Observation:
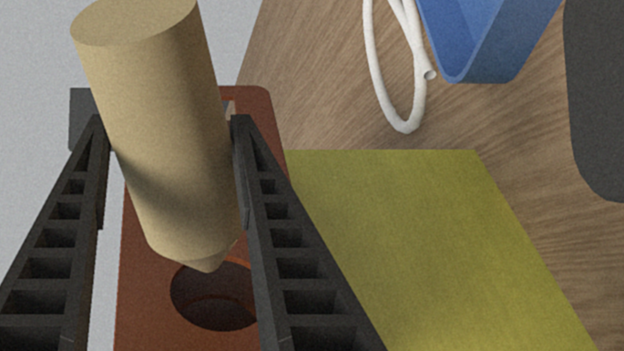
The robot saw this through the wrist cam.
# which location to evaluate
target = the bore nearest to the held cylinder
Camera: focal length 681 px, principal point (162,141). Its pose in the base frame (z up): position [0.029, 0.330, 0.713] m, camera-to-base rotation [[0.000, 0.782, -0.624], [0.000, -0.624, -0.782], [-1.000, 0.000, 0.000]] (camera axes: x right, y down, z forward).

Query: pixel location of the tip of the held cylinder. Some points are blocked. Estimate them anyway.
(209,263)
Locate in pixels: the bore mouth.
(220,290)
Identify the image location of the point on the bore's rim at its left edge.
(169,286)
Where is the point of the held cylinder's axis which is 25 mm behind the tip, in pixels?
(187,191)
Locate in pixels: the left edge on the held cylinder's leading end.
(198,264)
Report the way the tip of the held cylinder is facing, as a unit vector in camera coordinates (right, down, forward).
[0.25, 0.78, 0.57]
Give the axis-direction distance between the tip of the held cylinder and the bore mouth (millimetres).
8.9
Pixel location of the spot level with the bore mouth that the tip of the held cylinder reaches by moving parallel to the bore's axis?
(207,287)
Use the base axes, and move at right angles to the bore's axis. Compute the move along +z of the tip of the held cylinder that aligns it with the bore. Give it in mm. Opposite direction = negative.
-3.1
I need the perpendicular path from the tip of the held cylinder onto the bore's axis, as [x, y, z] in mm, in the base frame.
[1.0, 0.3, -3.1]
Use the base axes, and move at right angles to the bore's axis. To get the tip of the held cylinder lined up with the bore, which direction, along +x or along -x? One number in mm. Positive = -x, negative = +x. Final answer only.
-1.0
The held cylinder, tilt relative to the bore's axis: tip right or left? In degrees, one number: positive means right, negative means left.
14
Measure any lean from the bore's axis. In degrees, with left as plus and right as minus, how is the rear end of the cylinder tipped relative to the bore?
+14°
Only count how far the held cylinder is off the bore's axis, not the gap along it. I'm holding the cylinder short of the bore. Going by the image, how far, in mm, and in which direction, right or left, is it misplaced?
3.2 mm, left
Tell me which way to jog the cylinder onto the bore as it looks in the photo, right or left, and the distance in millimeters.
Right, 3.2 millimeters
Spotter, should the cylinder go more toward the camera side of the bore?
Yes
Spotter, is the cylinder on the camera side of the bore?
No
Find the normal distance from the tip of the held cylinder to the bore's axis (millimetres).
3.3
